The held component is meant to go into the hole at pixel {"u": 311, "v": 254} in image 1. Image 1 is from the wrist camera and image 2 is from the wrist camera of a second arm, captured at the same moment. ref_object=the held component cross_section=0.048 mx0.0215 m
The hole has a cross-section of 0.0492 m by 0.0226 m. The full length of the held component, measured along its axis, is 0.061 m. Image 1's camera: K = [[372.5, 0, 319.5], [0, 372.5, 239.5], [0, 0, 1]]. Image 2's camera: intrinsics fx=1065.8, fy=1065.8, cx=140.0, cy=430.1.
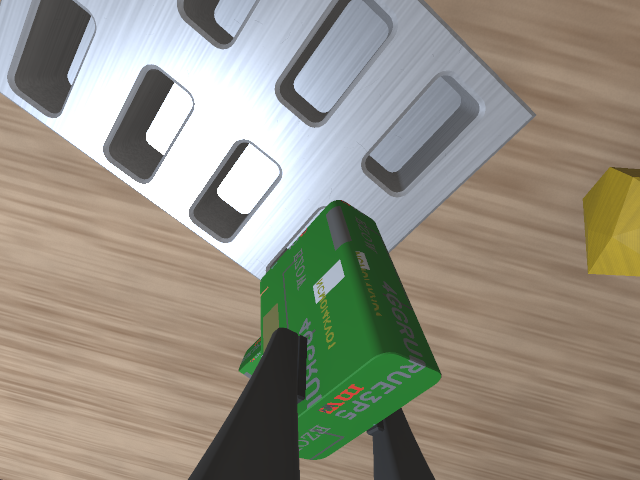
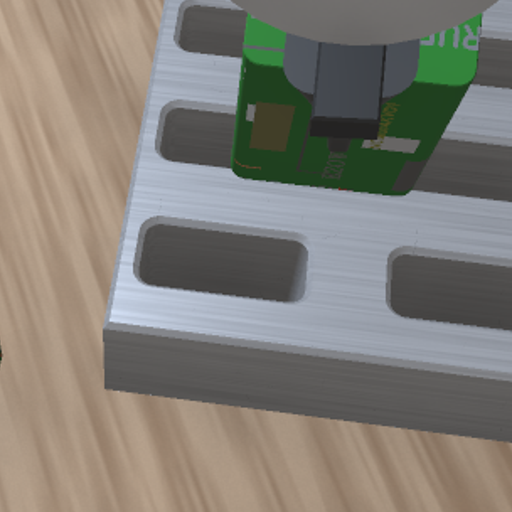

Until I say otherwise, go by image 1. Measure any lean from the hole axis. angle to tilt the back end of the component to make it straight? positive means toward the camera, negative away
+8.6°
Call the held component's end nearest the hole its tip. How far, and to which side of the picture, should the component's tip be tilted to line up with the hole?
16.6° to the right
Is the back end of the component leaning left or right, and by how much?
Right, 16.6°
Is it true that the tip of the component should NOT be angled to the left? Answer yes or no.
yes
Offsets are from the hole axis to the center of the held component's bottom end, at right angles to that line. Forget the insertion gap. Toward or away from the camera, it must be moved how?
Away from the camera
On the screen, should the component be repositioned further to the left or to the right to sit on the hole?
It should be repositioned further to the left.
